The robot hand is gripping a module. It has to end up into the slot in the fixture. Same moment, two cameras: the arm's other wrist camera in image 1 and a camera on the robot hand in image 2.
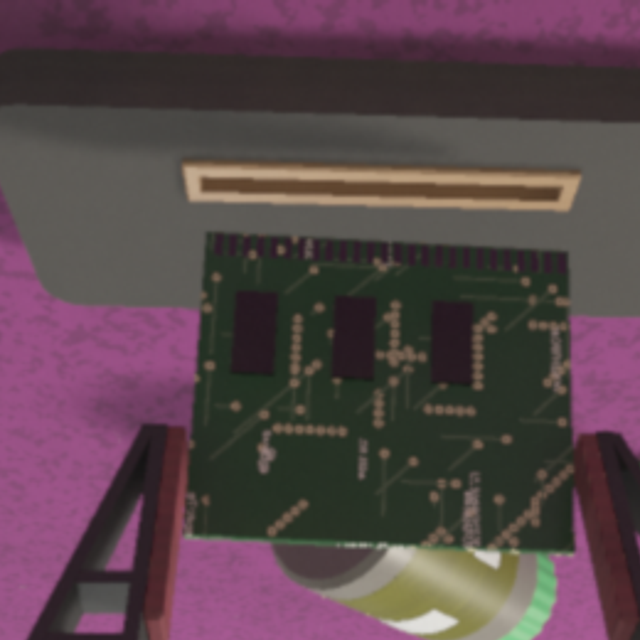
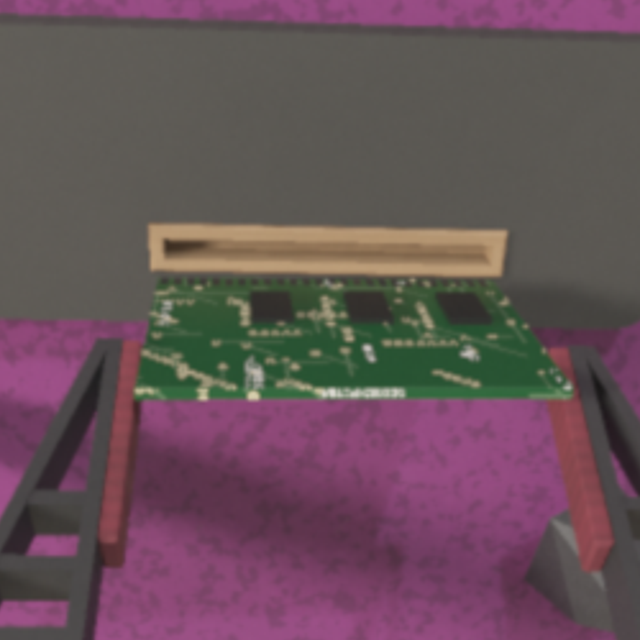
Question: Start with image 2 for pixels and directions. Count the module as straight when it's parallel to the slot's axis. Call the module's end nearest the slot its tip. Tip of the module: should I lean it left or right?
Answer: Right.

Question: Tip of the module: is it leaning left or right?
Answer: Left.

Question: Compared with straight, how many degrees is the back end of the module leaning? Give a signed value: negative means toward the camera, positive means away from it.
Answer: -4°

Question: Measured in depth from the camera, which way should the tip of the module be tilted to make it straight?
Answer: Toward the camera

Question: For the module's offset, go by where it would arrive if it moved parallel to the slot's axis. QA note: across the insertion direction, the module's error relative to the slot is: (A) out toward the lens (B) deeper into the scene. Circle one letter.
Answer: B

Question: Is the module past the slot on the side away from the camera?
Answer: Yes

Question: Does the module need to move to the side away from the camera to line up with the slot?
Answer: No

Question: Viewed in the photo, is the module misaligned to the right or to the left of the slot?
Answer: Left

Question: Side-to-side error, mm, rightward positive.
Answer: -0.9 mm

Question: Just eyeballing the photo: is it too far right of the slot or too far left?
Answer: It's too far left.
